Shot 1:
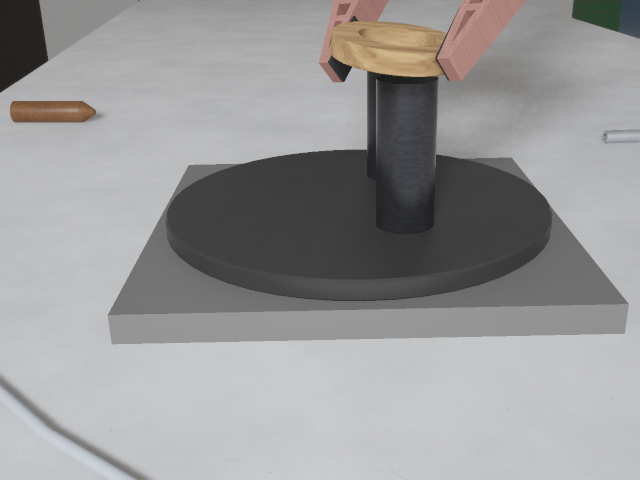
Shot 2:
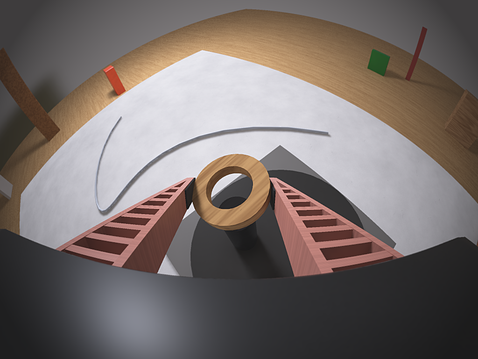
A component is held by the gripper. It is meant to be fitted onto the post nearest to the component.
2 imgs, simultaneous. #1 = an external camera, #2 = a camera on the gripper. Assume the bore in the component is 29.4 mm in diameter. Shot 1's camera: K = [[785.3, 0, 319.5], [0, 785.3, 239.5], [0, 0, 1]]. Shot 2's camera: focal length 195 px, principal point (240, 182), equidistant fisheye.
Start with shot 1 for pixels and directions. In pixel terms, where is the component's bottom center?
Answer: (394, 58)

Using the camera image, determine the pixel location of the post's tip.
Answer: (407, 78)

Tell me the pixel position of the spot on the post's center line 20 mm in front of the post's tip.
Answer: (408, 25)

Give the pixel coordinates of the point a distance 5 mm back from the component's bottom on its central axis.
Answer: (396, 45)

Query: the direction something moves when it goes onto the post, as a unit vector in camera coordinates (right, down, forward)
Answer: [0.02, 0.93, 0.38]

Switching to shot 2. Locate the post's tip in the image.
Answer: (235, 213)

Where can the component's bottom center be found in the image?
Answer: (232, 192)

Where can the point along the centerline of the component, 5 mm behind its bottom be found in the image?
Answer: (230, 189)

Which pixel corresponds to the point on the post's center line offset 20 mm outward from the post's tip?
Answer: (231, 199)

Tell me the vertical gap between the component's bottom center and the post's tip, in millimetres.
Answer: 9

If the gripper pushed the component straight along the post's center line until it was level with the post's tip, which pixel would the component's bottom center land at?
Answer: (234, 199)

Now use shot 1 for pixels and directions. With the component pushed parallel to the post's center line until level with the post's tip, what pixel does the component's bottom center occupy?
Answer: (394, 82)

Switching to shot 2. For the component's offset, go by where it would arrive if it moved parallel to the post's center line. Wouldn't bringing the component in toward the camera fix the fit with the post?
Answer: Yes

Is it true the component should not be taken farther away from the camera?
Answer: Yes

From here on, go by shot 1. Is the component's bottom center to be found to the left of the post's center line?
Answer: yes

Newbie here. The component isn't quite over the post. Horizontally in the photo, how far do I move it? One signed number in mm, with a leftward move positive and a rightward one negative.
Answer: -5 mm

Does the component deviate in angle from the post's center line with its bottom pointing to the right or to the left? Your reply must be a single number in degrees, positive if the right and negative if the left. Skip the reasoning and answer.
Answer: -7
